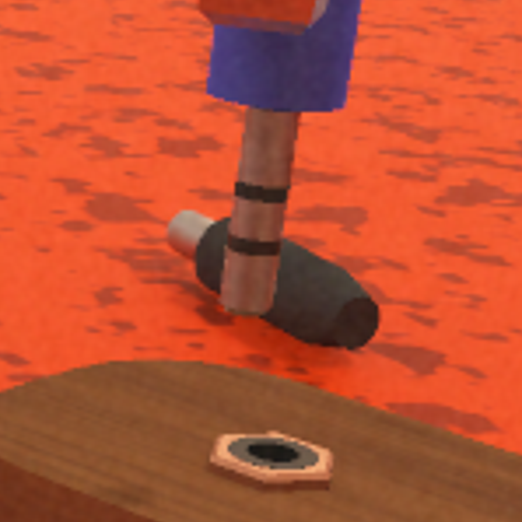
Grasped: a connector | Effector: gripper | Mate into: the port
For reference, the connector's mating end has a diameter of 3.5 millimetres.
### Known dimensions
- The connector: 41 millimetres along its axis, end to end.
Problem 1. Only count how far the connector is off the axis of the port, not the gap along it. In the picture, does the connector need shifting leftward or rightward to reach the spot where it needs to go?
It needs shifting rightward.
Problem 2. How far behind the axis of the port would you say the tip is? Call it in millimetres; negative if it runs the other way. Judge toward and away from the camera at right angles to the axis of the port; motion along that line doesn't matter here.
-2.8
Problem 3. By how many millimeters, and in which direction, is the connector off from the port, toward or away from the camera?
2.8 mm toward the camera
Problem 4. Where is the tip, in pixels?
(244, 312)
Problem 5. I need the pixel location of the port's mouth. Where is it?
(273, 453)
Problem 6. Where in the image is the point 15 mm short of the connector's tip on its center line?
(277, 82)
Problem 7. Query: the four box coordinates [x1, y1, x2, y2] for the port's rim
[246, 443, 299, 462]
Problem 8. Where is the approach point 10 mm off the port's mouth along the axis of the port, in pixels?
(294, 314)
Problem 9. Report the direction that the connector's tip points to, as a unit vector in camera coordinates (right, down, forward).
[-0.08, 0.91, 0.41]
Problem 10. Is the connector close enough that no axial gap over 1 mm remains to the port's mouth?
no
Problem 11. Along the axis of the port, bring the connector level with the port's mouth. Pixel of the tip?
(223, 460)
